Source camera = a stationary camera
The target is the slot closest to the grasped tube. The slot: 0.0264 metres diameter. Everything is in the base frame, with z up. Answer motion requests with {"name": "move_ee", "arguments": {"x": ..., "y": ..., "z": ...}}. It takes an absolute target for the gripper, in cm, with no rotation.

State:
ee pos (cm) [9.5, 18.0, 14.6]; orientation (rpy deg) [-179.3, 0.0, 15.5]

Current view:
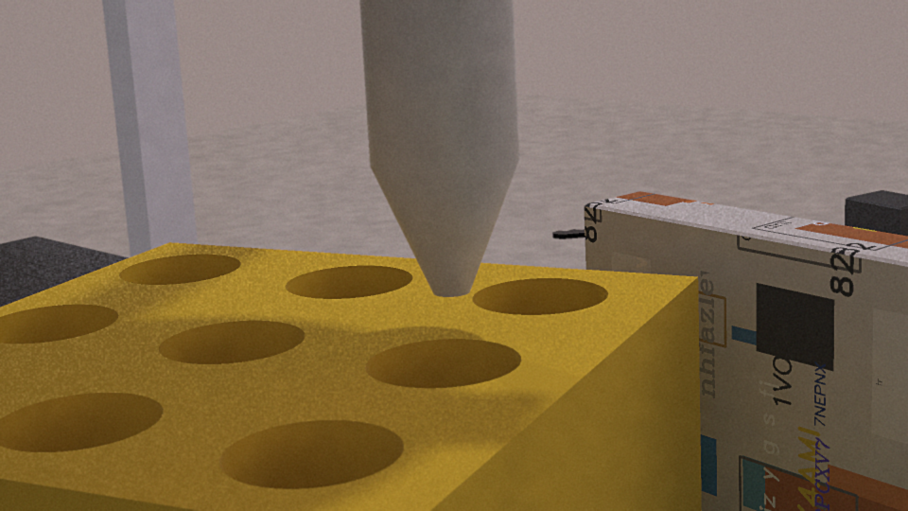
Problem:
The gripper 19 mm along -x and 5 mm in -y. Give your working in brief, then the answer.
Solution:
Now at [9.5, 18.0, 14.6]
Move by [-1.9, -0.5, 0.0]
x: 9.5 - 1.9 = 7.6
y: 18.0 - 0.5 = 17.5
z: 14.6 + 0.0 = 14.6
Final answer: {"name": "move_ee", "arguments": {"x": 7.6, "y": 17.5, "z": 14.6}}
